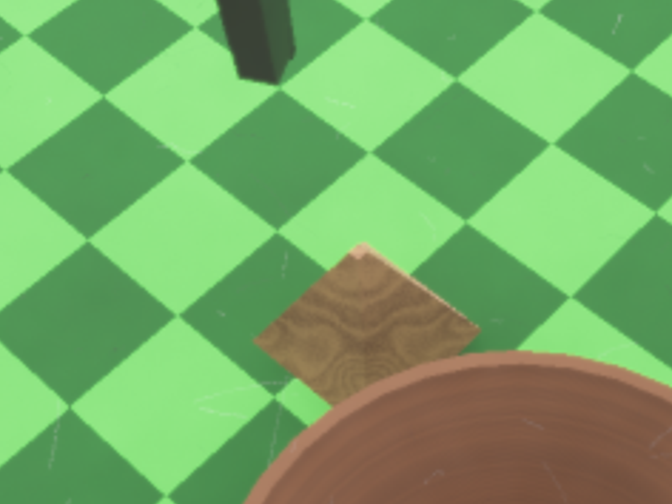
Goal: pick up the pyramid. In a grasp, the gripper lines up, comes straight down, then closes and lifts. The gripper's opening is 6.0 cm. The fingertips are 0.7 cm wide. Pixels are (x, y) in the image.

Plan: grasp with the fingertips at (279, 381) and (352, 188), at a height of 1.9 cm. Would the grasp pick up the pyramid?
No.
